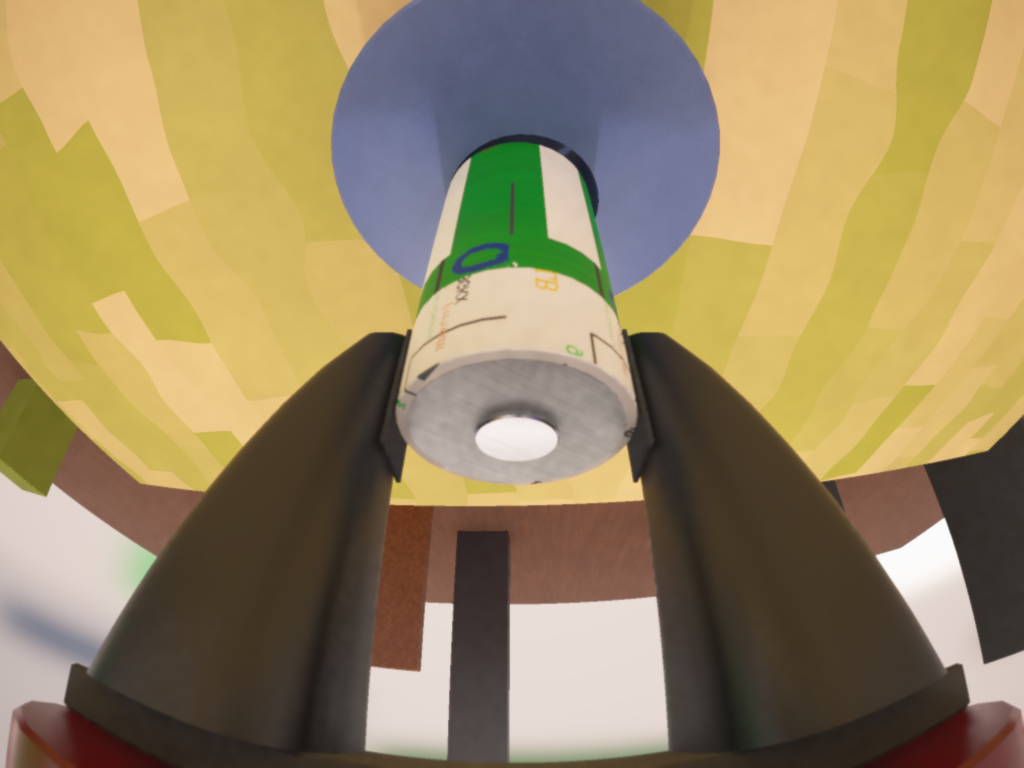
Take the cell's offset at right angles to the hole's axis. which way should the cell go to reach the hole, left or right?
right
